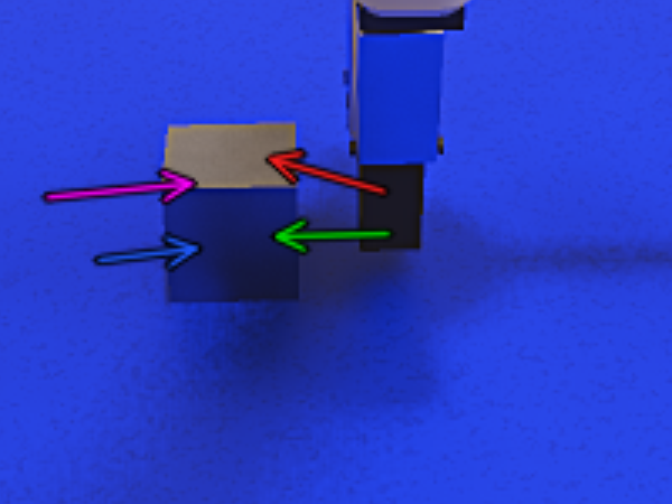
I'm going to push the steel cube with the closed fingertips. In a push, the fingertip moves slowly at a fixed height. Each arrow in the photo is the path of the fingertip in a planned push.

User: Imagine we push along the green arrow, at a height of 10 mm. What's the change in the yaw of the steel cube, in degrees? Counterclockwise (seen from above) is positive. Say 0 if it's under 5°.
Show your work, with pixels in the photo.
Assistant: The push goes from [388, 233] to [277, 236].
In the photo, it goes mostly left.
The center of mass is at [233, 212]. Projected to the push's height, it's at [234, 237].
The push's line passes through the center of mass.
Pushing left, through the center of mass, slides it with almost no turn.
Answer: 0
